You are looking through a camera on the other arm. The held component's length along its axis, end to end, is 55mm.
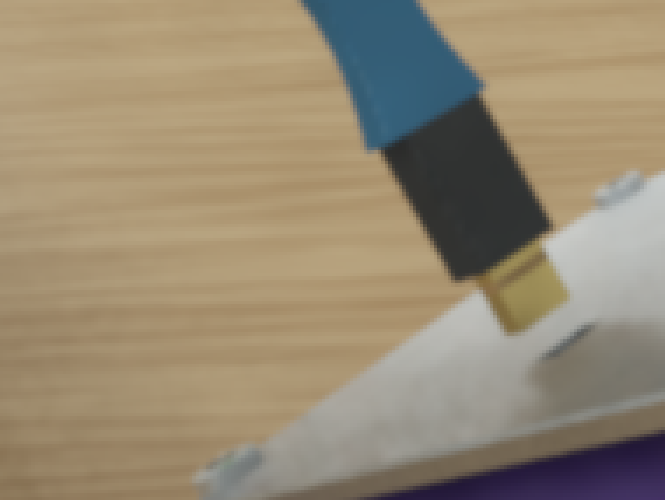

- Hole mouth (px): (569, 340)
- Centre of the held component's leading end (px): (539, 317)
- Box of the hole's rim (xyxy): [535, 319, 602, 361]
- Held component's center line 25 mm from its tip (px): (373, 23)
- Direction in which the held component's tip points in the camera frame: [0.48, 0.87, 0.11]
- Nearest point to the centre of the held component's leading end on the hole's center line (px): (554, 312)
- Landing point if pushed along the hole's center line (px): (555, 344)
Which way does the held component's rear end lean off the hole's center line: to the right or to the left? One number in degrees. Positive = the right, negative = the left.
0
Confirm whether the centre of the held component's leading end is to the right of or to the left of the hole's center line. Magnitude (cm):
Left, 0.1 cm
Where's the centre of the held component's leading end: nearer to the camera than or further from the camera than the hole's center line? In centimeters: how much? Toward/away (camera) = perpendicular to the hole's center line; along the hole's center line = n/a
Further, 0.1 cm
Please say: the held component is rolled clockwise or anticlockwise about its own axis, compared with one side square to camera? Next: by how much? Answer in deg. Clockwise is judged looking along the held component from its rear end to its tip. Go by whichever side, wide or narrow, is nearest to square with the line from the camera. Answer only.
Anticlockwise, 29°
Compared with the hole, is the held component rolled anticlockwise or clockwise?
Clockwise
